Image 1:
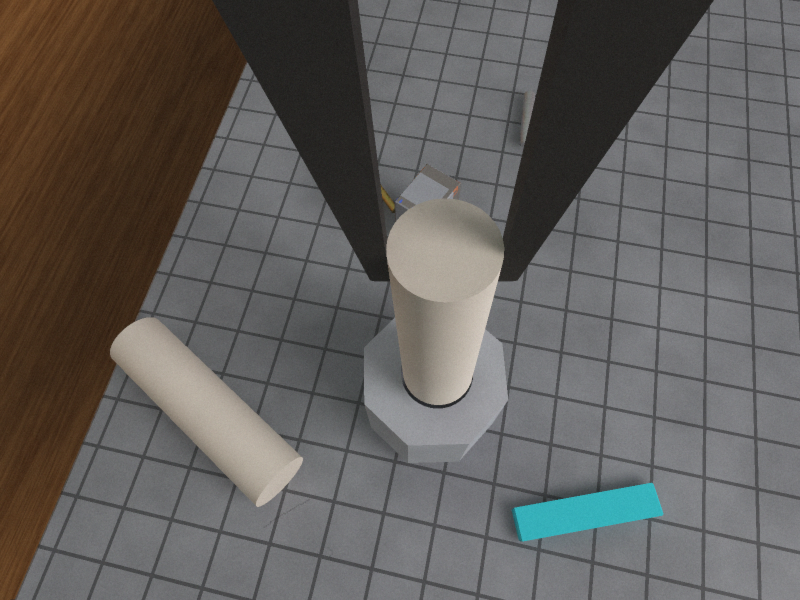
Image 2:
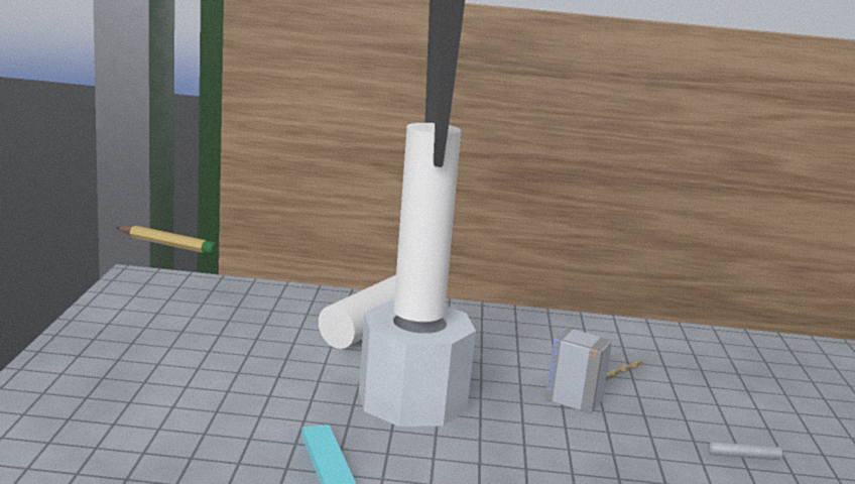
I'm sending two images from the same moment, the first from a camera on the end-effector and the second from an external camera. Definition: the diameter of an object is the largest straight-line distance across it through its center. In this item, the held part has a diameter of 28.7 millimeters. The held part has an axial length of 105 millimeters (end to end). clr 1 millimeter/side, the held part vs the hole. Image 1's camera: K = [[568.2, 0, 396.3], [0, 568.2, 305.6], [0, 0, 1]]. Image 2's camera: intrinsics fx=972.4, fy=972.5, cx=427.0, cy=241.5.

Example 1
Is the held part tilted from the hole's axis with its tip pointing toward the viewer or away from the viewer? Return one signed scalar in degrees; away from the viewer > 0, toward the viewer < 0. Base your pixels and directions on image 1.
1
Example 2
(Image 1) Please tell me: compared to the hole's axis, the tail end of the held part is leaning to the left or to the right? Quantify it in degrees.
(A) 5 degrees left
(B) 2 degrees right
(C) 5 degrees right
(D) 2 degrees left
D
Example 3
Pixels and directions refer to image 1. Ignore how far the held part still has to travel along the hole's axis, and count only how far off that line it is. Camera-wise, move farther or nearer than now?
Farther
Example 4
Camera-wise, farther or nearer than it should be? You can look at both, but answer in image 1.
Nearer
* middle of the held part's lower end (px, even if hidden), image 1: (437, 371)
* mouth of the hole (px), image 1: (437, 372)
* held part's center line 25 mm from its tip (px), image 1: (438, 352)
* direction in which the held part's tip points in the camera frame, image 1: [0.05, 0.39, 0.92]
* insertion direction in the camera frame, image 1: [0.02, 0.39, 0.92]
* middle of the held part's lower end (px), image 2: (419, 313)
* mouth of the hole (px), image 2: (420, 322)
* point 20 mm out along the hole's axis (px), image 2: (423, 289)
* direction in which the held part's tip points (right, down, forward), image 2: [-0.08, 0.95, 0.29]
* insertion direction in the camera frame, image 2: [-0.09, 0.94, 0.32]
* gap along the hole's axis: 0.5 cm
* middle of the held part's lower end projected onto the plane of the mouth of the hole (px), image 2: (418, 322)
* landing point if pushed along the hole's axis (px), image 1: (437, 375)
